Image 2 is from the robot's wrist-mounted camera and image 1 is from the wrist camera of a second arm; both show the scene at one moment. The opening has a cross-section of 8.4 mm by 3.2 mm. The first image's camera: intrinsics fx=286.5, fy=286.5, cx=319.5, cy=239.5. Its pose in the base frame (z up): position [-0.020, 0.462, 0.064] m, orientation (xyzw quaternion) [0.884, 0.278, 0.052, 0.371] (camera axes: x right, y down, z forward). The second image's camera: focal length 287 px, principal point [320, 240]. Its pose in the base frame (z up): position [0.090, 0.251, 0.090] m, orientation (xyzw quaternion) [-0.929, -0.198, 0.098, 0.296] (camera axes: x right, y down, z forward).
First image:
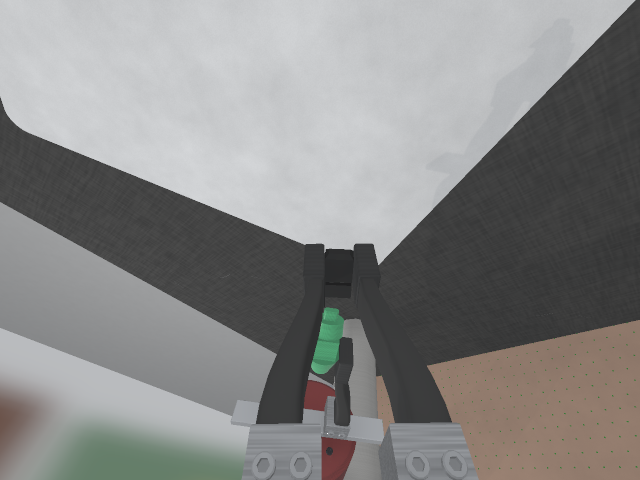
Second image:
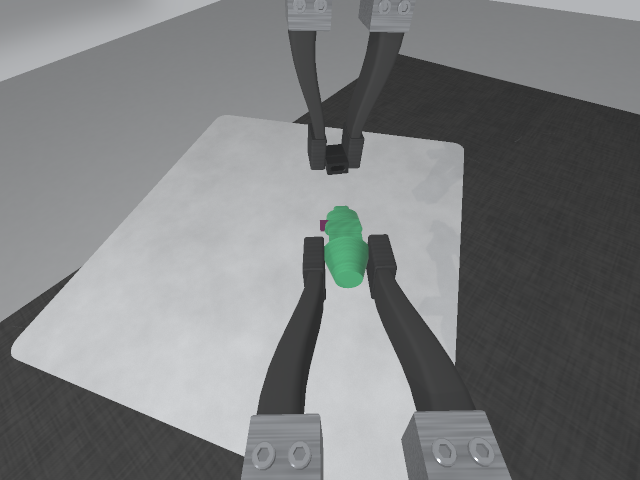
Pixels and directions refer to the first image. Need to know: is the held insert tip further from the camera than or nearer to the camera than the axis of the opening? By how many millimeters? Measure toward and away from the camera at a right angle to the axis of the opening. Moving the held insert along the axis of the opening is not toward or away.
9.7 mm further

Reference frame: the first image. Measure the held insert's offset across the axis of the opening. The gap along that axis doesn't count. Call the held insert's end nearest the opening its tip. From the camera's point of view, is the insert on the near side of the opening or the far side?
The far side.

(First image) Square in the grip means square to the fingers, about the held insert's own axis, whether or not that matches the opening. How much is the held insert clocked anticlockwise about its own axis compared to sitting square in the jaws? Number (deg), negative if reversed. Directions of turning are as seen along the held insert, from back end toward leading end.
0

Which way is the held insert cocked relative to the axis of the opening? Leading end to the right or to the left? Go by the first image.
Right

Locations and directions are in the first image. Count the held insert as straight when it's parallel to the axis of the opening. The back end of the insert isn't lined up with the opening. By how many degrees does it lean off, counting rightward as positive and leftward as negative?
-7°

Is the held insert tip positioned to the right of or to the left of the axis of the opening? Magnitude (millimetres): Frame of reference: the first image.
2.4 mm left

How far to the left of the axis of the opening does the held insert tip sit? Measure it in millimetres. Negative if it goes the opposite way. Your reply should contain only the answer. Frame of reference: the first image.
2.4

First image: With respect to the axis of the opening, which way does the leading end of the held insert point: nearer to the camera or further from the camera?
Further
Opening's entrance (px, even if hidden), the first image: [337, 292]
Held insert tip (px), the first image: [331, 309]
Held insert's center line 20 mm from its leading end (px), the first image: [326, 334]
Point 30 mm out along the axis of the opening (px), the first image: [335, 333]
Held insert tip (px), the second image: [341, 208]
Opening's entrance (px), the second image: [338, 168]
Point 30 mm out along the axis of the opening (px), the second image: [348, 200]
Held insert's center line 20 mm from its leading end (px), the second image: [343, 232]
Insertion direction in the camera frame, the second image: [-0.13, -0.69, 0.71]
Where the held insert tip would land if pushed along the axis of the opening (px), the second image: [334, 183]
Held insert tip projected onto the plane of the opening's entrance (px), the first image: [333, 278]

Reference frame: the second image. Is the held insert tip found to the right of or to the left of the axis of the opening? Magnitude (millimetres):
4.8 mm left

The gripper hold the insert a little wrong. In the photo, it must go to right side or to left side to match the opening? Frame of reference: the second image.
Right side
